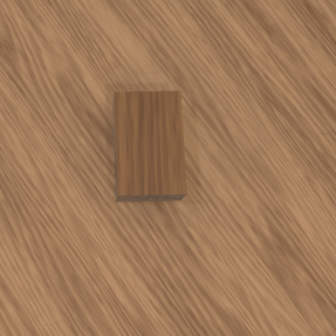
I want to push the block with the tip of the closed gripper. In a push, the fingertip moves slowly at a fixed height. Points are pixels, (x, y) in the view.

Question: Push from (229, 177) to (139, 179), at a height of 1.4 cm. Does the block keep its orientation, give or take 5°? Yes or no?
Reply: No
